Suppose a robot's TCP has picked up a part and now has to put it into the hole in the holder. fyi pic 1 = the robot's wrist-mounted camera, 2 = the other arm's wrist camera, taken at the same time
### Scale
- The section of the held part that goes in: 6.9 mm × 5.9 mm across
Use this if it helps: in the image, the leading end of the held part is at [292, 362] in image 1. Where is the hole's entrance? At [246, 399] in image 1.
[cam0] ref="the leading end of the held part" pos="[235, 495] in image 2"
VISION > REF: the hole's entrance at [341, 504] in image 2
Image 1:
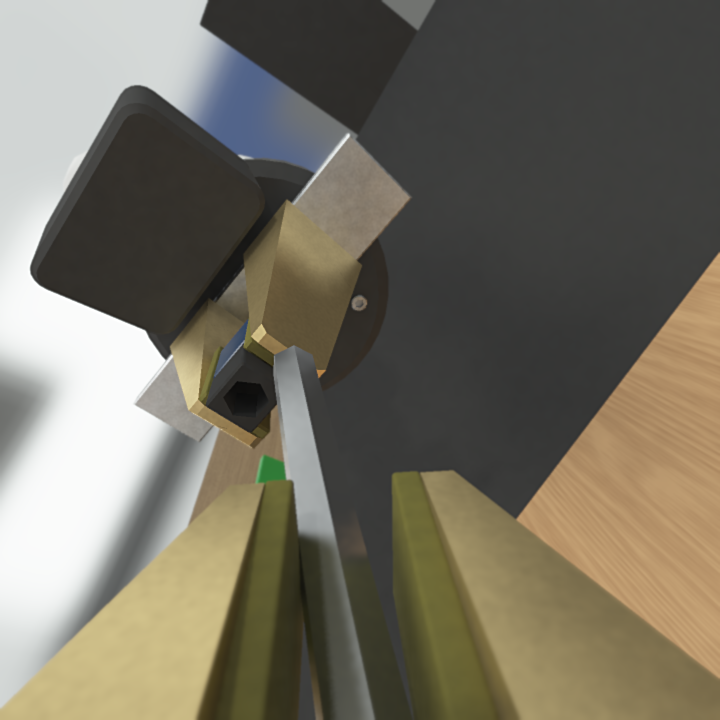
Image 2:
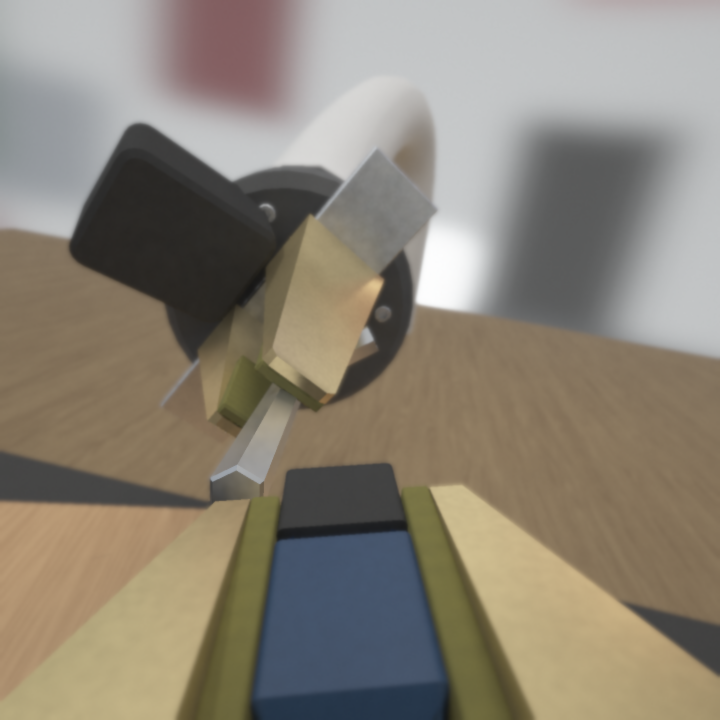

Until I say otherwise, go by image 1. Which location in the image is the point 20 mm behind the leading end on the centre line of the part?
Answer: [309, 447]
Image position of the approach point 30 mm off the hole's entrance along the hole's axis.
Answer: [228, 531]
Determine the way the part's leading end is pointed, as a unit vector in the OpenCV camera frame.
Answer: [-0.22, -0.51, 0.83]
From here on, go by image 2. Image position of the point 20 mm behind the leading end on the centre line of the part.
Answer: [266, 432]
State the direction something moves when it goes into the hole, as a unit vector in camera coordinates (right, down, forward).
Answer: [0.07, 0.31, -0.95]
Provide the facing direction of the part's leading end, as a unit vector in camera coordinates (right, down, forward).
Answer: [0.03, 0.19, -0.98]
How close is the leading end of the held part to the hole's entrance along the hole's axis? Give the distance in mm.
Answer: 3.8 mm
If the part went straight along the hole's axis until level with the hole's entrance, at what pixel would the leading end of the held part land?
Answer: [228, 517]
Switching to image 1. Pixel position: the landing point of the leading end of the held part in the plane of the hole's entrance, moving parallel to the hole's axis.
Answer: [292, 353]
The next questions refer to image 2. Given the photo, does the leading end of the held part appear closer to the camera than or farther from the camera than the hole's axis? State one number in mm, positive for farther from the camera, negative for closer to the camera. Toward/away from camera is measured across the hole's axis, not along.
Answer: 2.9
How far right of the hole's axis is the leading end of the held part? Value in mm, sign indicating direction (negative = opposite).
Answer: -11.2
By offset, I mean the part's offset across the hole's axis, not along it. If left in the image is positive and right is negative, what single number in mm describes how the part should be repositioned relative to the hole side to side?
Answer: -11.2 mm
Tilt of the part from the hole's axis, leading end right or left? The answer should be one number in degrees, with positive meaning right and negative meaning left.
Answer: -3
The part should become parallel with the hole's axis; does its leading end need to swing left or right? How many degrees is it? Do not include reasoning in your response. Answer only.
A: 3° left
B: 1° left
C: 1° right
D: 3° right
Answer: D
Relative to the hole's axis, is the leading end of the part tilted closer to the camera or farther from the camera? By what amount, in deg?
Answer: 7° closer
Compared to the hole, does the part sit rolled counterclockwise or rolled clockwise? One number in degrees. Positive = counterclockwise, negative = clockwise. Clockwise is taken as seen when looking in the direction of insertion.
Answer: -24
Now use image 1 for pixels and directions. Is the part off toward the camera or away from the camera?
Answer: toward the camera
